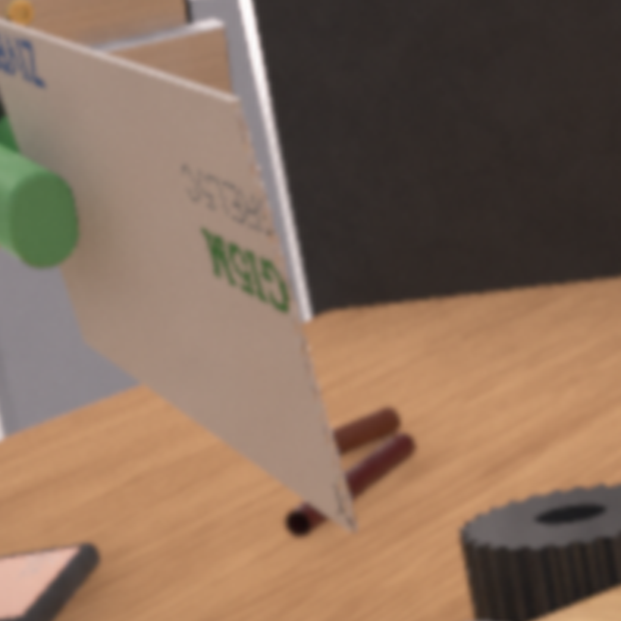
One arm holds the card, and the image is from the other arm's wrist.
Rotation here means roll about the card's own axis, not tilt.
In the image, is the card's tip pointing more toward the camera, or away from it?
toward

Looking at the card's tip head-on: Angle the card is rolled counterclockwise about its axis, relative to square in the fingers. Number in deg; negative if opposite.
+9

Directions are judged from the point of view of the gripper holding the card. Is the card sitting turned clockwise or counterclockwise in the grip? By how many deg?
clockwise, 9°

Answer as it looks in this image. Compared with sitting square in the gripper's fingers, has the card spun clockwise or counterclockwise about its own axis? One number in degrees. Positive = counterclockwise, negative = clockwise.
+9

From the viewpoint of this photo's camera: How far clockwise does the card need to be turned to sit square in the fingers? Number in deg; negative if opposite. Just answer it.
+9
